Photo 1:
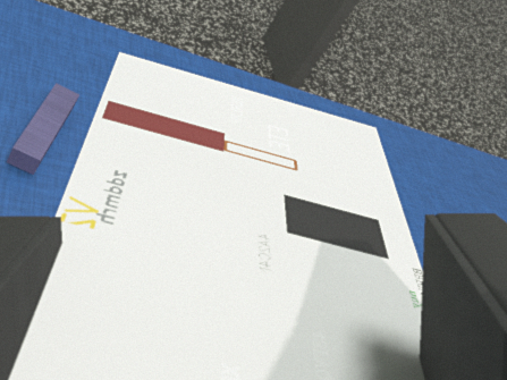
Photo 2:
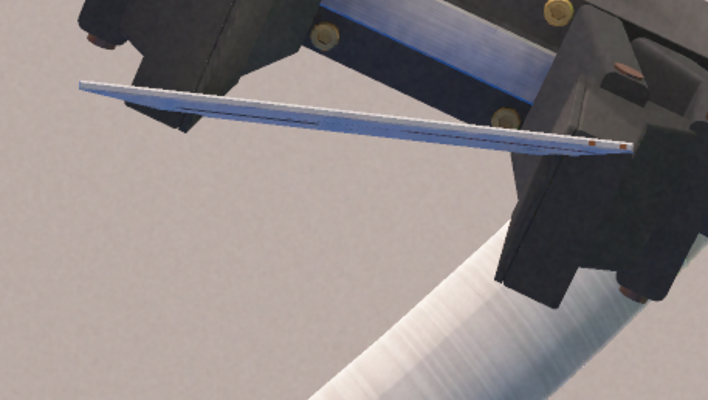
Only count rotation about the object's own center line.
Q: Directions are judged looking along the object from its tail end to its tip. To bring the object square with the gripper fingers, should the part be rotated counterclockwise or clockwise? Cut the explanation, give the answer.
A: counterclockwise
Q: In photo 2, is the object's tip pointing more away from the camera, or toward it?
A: toward
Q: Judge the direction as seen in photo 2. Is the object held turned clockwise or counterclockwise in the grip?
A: counterclockwise
